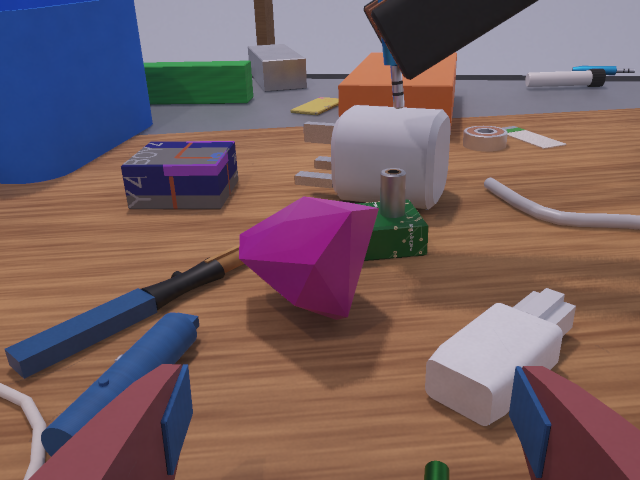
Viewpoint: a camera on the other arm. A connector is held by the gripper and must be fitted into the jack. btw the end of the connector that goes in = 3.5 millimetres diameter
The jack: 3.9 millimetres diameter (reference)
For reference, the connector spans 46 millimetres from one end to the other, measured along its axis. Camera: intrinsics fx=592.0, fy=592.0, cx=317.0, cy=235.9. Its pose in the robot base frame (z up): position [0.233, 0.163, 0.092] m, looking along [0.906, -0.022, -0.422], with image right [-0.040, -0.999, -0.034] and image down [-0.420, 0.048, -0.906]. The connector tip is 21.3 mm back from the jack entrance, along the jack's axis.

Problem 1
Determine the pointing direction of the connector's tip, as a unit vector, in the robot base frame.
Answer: [-0.02, -0.10, -0.99]

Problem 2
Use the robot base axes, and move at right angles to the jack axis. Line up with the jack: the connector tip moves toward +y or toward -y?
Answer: +y

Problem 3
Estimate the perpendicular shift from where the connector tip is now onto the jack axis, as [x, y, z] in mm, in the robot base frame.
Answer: [-0.3, 1.5, 0.0]

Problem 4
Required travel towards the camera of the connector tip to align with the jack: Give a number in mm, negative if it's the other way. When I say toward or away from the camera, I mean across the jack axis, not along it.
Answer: 1

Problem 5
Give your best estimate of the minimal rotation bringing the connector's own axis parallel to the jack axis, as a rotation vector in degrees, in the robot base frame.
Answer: [6, -1, 0]

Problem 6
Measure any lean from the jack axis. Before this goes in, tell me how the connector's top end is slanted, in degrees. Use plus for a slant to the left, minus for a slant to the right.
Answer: +6°

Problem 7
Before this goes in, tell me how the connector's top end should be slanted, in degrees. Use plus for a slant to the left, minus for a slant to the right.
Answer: -6°

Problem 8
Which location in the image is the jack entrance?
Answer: (393, 171)

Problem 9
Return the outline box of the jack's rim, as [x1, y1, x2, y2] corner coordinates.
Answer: [387, 169, 399, 173]

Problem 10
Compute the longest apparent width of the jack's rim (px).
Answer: 12 px

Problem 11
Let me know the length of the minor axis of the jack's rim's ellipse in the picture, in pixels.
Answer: 4 px

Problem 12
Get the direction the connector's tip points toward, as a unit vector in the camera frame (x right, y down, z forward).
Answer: [0.14, 0.90, 0.40]

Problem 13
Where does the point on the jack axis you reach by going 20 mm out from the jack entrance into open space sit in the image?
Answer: (394, 112)

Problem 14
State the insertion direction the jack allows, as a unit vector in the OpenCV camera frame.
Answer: [0.03, 0.91, 0.42]

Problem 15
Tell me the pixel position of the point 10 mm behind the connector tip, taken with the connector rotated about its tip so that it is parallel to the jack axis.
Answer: (400, 76)

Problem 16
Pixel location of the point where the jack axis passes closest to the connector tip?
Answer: (394, 108)

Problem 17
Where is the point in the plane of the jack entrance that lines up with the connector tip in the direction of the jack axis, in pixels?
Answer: (397, 171)
